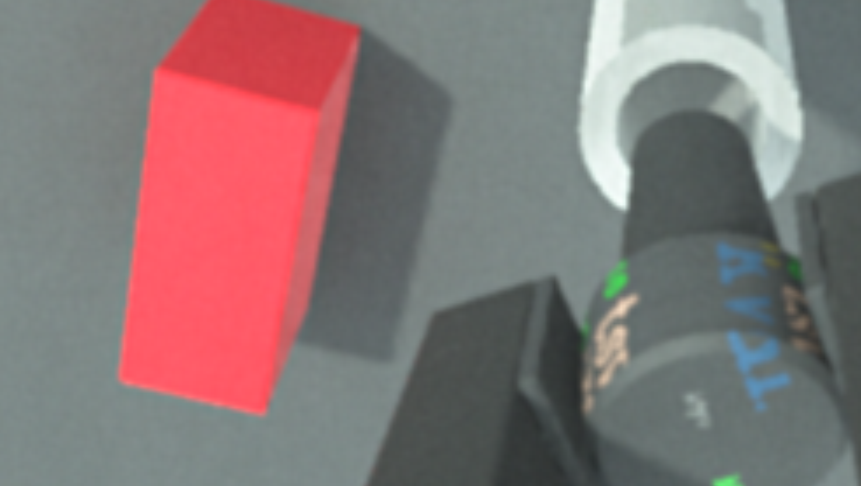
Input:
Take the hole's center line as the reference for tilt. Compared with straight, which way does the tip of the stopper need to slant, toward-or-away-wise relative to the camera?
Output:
Away from the camera
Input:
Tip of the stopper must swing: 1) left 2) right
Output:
2
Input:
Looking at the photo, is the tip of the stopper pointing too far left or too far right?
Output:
It's pointing too far left.
